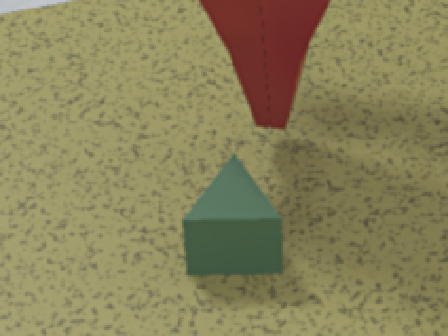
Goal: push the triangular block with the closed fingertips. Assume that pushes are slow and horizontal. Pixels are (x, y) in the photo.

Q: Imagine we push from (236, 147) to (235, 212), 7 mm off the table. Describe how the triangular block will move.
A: It slides along with almost no turn.
